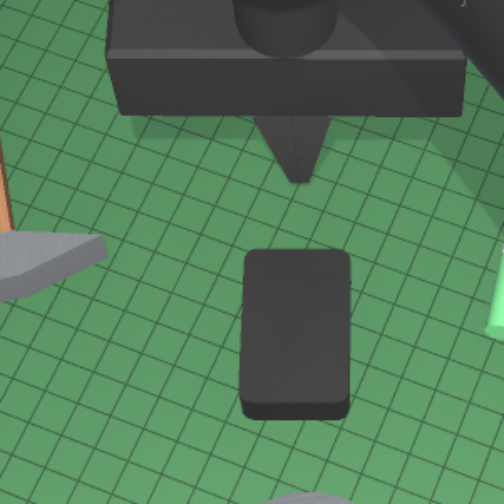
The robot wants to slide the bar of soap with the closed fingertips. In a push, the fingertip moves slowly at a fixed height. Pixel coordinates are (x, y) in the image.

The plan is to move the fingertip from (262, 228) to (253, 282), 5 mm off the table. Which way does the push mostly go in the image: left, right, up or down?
down

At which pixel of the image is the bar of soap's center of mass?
(296, 333)

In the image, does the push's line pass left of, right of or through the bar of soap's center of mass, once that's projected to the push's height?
Left of it

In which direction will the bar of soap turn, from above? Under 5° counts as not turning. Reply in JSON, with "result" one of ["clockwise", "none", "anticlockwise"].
{"result": "anticlockwise"}
